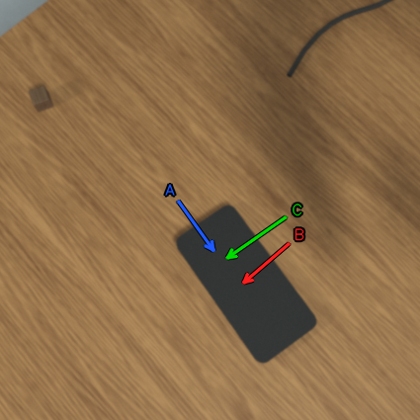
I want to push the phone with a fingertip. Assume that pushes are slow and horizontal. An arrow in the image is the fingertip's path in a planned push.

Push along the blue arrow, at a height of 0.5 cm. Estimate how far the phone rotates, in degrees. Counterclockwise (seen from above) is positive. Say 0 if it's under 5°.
0
